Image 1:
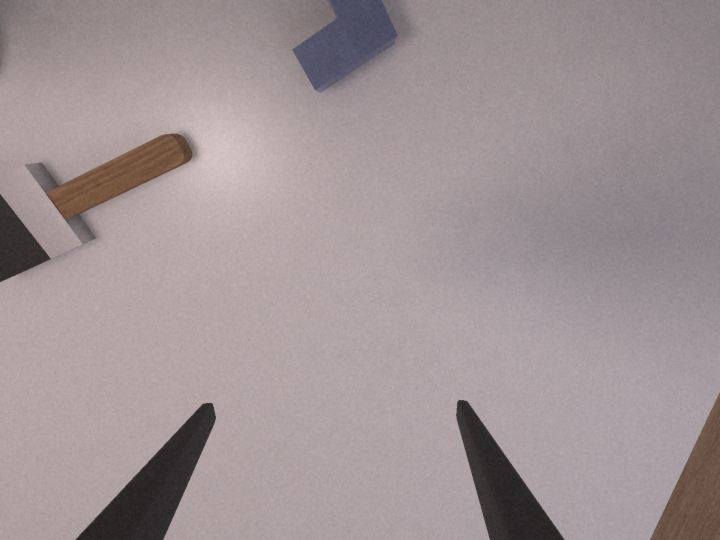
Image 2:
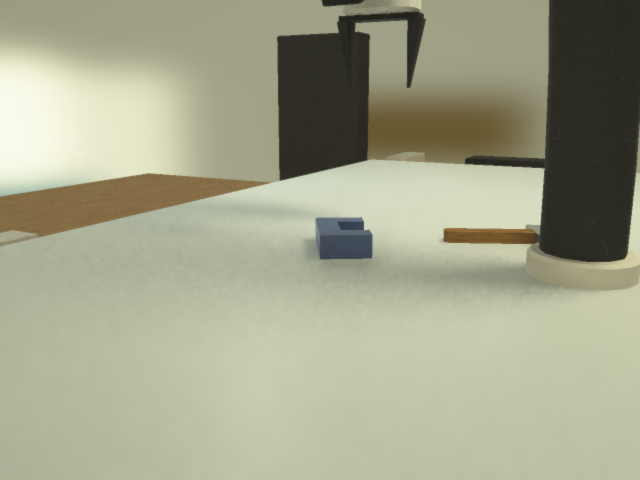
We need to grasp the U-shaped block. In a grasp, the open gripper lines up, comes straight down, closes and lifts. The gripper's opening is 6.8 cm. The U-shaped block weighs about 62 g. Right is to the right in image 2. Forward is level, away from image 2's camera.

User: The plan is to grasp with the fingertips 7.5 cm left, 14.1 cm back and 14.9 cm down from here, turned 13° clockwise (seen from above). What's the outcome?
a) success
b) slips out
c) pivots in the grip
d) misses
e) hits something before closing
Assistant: e

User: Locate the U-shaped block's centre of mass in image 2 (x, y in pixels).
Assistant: (338, 237)
